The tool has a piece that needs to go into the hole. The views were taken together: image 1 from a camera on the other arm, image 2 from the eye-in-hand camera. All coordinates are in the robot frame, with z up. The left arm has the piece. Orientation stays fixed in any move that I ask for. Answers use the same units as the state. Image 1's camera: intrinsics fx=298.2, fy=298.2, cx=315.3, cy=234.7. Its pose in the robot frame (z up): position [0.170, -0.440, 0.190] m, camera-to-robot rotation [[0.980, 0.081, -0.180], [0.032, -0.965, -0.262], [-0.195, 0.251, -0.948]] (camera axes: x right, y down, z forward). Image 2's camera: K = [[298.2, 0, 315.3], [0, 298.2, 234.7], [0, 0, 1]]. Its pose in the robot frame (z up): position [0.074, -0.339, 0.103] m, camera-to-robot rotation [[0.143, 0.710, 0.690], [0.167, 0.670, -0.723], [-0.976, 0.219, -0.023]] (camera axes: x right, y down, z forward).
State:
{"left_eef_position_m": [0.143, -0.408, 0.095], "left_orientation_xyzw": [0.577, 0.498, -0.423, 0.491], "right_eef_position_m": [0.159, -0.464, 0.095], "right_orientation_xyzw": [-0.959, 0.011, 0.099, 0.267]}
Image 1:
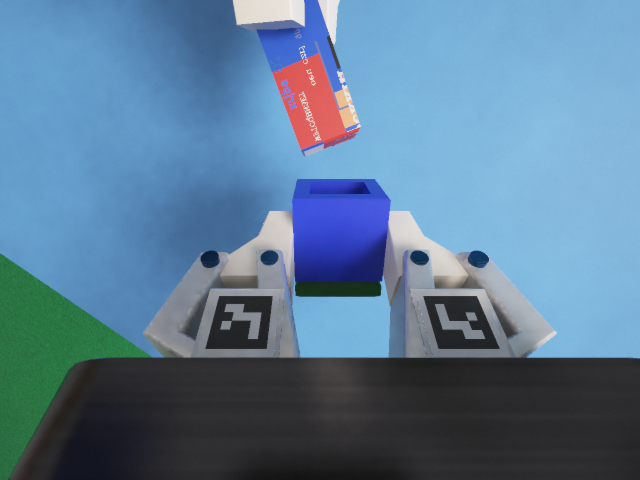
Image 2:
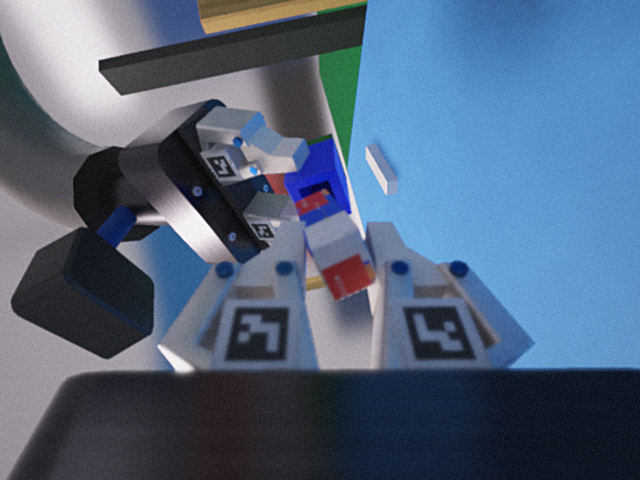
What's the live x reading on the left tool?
0.143 m
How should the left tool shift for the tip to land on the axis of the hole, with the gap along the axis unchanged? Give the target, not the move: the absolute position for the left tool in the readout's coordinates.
[0.146, -0.408, 0.094]
